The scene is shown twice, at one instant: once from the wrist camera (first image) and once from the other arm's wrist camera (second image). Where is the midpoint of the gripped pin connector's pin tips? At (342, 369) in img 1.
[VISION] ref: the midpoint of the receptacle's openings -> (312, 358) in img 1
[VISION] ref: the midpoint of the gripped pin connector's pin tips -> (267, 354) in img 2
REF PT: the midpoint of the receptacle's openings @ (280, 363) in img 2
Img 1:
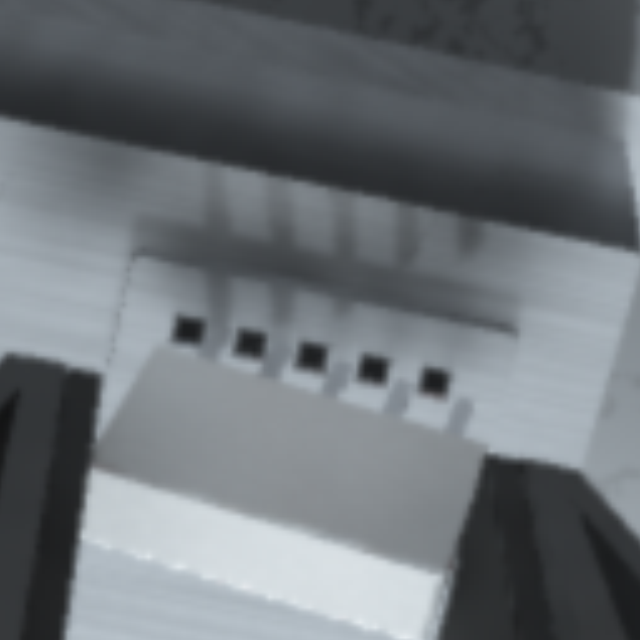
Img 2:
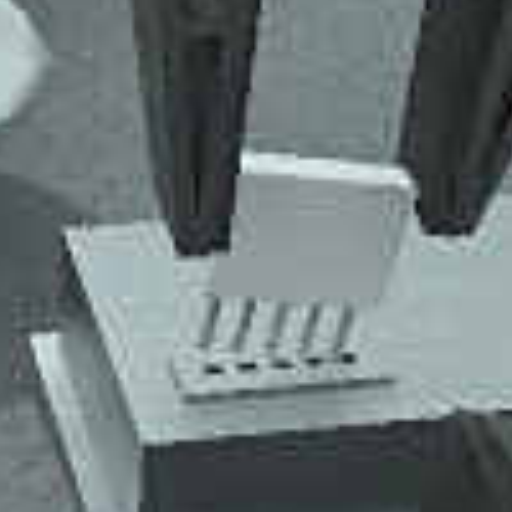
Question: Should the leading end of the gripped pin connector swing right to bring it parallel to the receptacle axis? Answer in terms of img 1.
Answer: no
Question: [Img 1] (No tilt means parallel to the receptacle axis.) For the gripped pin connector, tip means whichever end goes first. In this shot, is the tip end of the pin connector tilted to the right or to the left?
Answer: It's tilted to the right.
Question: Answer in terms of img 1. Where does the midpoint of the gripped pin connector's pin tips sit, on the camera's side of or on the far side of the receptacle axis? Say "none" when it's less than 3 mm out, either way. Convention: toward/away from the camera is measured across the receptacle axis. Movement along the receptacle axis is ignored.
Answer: none
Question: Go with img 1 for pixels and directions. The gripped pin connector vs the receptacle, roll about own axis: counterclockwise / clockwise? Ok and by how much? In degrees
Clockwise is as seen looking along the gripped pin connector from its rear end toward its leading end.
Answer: 0°
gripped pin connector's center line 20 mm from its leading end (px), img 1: (260, 542)
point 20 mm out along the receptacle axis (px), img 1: (303, 540)
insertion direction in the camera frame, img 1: [0.03, -0.44, 0.90]
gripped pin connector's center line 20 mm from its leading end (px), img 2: (320, 180)
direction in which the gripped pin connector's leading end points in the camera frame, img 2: [-0.21, 0.86, 0.47]
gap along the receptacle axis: 1.6 mm
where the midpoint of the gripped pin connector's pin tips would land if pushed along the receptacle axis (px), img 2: (266, 367)
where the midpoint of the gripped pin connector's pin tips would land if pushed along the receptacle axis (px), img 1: (343, 356)
